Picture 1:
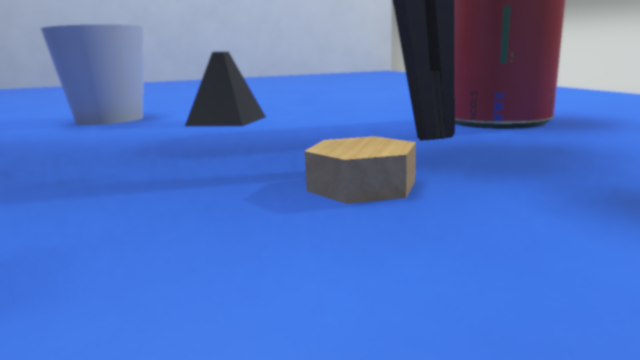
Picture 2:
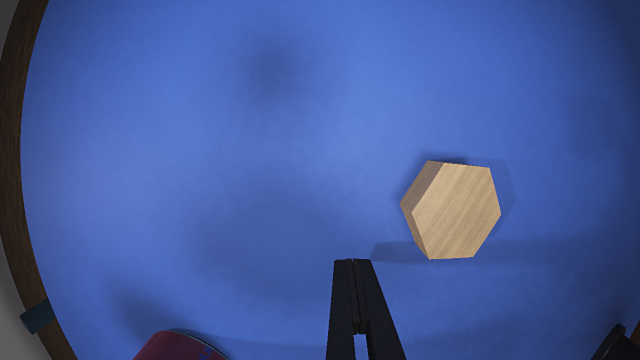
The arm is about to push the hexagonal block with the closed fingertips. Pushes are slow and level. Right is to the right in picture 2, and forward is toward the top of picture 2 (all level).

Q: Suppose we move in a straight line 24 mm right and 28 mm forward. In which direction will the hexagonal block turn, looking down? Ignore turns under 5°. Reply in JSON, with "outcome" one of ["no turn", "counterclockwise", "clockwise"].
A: {"outcome": "clockwise"}

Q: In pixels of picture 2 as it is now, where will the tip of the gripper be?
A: [419, 192]

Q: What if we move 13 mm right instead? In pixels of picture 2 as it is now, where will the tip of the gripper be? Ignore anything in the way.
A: [384, 264]
